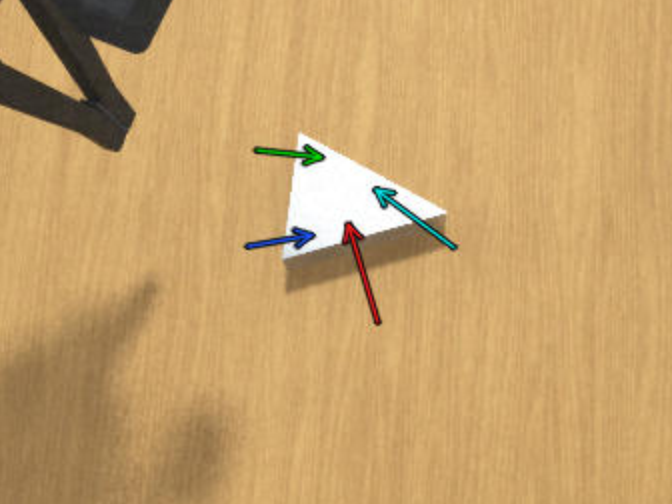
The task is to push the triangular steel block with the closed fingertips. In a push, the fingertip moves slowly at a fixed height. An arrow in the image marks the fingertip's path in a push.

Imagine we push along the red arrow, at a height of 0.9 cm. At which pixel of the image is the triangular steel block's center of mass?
[344, 208]

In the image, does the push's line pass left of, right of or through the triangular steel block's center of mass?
Through it

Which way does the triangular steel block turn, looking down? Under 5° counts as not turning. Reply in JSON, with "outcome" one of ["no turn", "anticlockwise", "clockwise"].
{"outcome": "no turn"}
